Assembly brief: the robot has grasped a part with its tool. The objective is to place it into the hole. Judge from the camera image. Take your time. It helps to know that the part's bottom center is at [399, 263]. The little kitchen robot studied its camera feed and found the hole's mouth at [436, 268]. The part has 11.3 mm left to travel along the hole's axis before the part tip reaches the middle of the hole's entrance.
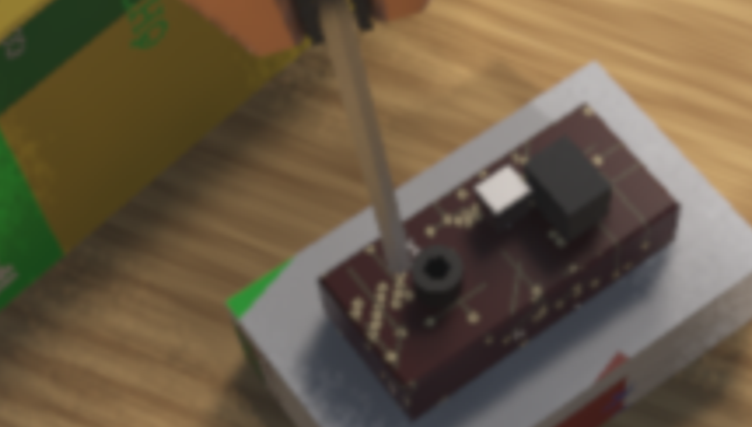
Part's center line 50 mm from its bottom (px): [344, 48]
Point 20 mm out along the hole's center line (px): [428, 187]
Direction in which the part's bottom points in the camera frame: [0.07, 0.35, 0.93]
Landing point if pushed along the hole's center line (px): [405, 305]
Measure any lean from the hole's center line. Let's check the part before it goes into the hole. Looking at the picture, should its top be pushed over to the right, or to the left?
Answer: Right
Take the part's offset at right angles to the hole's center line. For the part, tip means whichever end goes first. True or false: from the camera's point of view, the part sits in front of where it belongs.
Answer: True
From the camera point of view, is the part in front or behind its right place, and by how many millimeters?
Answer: In front, 4.6 mm
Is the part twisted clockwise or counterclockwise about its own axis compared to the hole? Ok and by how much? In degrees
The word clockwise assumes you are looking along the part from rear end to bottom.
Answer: Unclear from this view: somewhere between 40° clockwise and 4° clockwise. I'd look again from closer, or from another side.
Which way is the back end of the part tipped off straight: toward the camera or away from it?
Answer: The back end is tipped toward the camera.
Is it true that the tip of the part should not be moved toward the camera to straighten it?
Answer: No
